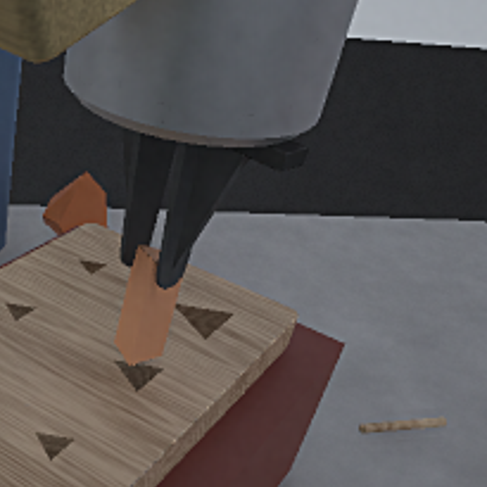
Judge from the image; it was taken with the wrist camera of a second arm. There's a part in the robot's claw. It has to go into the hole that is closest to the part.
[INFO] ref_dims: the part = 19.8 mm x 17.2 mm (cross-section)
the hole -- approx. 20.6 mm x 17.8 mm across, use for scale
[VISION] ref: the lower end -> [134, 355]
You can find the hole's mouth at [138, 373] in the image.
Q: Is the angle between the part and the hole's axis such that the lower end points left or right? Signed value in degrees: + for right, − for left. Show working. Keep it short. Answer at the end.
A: Lower end at [134, 355]
30 mm back along its center line: [152, 284]
If it were straight, that would be at [149, 290]
The difference has a component of 1.5 px right
At about 2.71 px/mm, that's 1.5 / 2.71 = 0.6 mm
Its top leans asin(0.6 / 30) = 1° that way, so its lower end points left
Final answer: -1
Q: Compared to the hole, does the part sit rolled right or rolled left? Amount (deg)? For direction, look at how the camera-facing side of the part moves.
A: Left, 12°
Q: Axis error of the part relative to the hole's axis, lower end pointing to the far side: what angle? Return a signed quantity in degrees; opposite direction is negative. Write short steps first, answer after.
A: If it were straight, the part would be seen about 55° from end-on
It's seen about 66° from end-on
Its top leans 66 - 55 = 11° to the far side, so its lower end points to the near side
Final answer: -11
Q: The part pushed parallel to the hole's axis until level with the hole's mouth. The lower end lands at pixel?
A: [132, 364]
